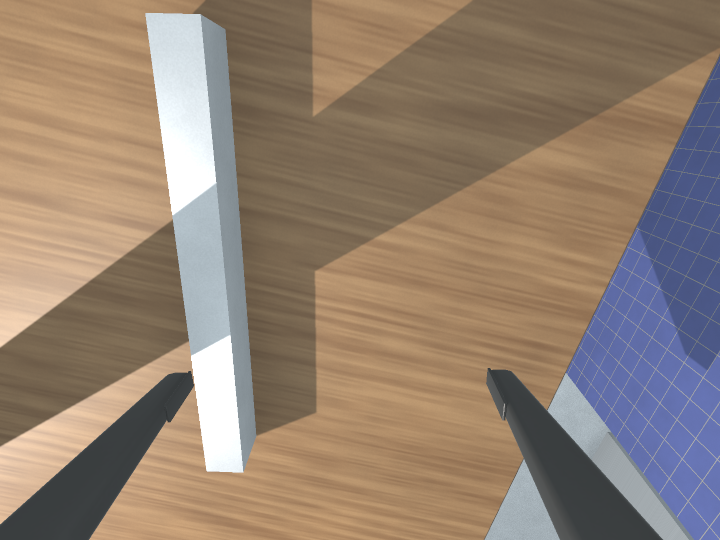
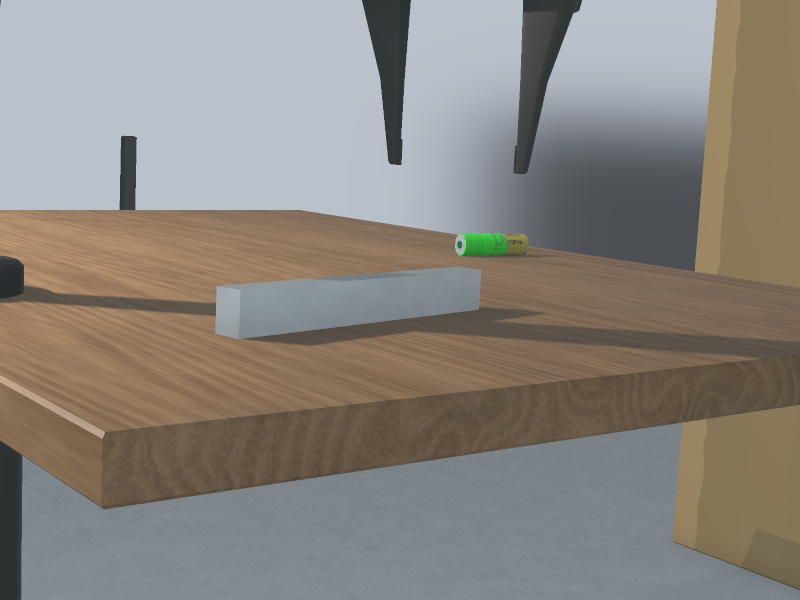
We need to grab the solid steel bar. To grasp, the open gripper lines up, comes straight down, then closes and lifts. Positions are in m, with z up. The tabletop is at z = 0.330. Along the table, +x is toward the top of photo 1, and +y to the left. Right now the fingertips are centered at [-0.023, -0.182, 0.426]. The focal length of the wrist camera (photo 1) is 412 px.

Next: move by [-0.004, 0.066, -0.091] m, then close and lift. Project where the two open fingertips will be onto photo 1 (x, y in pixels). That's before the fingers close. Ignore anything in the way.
[136, 273] and [300, 270]

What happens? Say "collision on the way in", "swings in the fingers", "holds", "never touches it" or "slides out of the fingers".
holds
